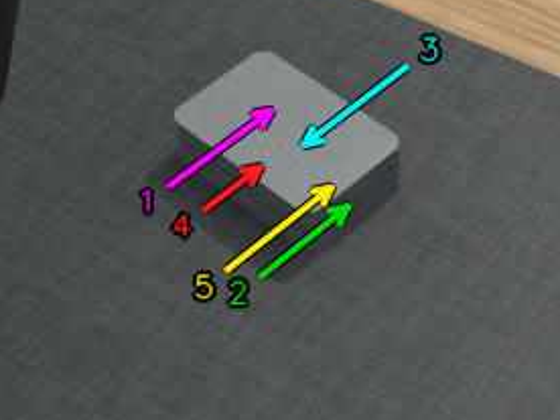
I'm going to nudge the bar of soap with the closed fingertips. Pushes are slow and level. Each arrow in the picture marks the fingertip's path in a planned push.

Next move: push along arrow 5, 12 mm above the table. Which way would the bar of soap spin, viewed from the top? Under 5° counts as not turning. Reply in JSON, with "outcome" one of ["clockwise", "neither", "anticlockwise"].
{"outcome": "anticlockwise"}

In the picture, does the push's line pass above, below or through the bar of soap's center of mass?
Below it

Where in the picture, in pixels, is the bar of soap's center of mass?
(288, 148)
